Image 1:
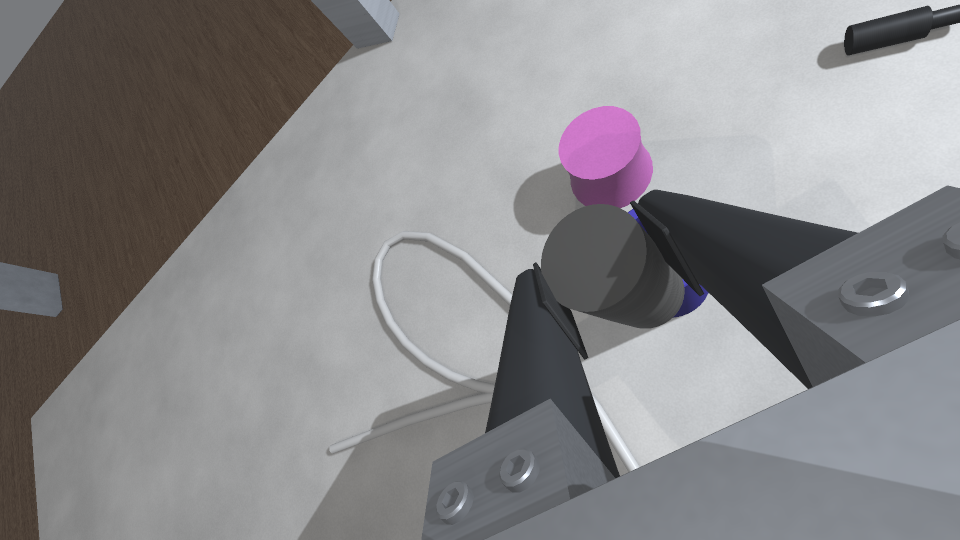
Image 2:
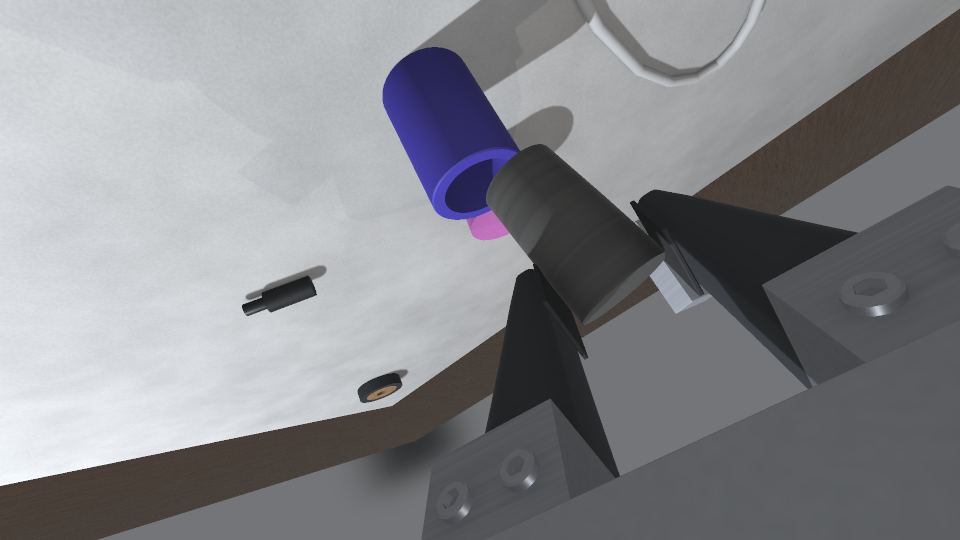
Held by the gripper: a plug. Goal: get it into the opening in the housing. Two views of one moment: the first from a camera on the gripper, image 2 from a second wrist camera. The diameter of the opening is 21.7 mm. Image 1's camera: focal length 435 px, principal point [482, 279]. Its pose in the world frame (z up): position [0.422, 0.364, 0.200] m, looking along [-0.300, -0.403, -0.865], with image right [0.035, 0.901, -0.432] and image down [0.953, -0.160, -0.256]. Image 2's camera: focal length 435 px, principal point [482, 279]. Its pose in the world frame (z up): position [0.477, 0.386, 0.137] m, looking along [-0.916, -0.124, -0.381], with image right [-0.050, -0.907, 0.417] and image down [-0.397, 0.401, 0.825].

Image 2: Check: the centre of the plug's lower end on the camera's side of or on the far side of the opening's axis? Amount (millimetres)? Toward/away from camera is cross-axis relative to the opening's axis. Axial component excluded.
camera's side, 14.9 mm
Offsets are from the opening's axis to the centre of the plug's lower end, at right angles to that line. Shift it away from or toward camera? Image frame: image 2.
Away
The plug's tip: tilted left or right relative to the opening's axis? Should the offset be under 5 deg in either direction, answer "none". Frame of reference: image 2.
left
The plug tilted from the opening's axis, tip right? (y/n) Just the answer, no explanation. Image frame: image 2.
no
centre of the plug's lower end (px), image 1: [645, 292]
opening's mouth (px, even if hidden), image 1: [658, 244]
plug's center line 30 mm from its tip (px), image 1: [600, 263]
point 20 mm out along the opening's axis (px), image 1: [652, 219]
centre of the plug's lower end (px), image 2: [518, 178]
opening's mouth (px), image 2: [480, 187]
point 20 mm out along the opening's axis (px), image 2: [512, 244]
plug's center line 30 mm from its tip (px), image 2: [606, 271]
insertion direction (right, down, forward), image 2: [-0.42, -0.83, 0.38]
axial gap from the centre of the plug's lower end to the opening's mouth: 13.0 mm
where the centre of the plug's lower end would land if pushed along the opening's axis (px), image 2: [495, 139]
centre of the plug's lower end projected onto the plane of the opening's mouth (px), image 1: [650, 302]
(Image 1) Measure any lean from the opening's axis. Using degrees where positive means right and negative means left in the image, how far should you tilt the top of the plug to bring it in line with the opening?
11.2°
